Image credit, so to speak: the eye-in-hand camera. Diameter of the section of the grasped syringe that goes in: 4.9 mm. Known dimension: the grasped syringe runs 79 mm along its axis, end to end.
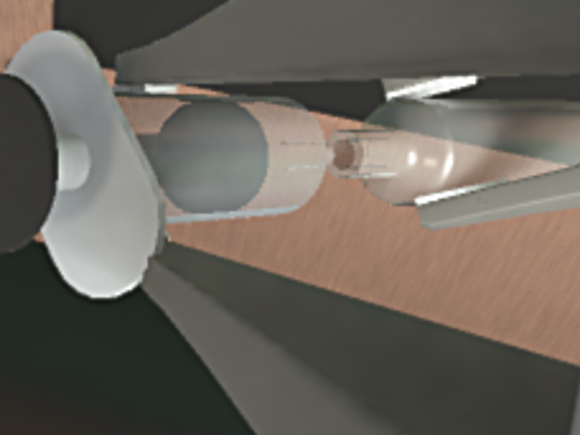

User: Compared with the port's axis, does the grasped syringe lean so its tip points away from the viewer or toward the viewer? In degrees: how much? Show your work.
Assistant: Tip at (324, 154)
50 mm back along its center line: (135, 159)
If it were straight, that would be at (113, 160)
The difference has a component of 20.6 px toward the viewer
At about 4.28 px/mm, that's 20.6 / 4.28 = 4.8 mm
Its rear end leans asin(4.8 / 50) = 6° that way, so its tip points away from the viewer
Final answer: Away, 6°
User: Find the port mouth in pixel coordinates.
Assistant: (342, 154)
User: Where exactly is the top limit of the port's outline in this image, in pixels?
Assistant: (341, 139)
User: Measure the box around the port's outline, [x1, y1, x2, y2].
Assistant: [329, 139, 355, 169]
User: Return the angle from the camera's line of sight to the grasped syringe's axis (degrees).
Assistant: 33°
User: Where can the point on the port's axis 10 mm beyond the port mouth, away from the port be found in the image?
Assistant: (305, 155)
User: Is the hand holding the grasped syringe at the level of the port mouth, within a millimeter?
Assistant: No
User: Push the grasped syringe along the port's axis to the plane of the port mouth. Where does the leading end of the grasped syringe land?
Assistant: (342, 154)
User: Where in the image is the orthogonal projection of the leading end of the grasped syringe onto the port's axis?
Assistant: (324, 154)
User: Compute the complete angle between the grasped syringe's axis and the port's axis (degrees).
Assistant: 6°
